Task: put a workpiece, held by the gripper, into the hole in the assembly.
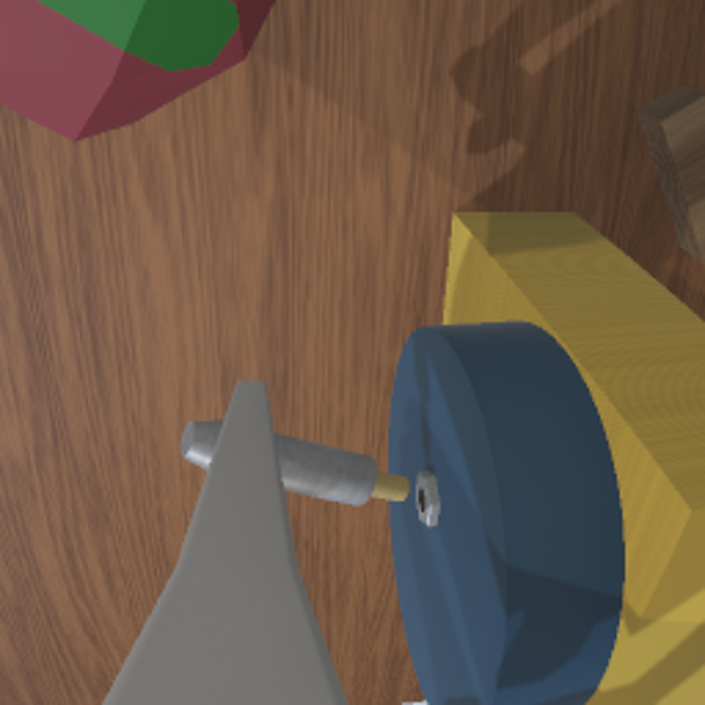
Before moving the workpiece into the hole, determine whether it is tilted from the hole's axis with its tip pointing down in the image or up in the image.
down

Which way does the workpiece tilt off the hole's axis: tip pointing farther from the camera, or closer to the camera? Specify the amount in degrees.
farther, 24.0°

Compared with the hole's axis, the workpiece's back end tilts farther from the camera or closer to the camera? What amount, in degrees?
closer, 24.0°

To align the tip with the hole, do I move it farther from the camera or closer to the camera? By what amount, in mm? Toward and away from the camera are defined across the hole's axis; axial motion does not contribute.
Hard to tell from this view: somewhere between 5 mm closer and 6 mm farther. I'd look again from closer, or from another side.
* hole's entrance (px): (422, 499)
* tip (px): (404, 489)
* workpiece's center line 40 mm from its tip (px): (233, 450)
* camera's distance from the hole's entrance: 15.1 cm
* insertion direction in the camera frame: [1.00, -0.06, 0.06]
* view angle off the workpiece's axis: 54.7°
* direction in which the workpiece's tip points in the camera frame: [0.88, 0.28, 0.38]
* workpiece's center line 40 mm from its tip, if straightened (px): (216, 503)
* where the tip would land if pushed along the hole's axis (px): (421, 488)
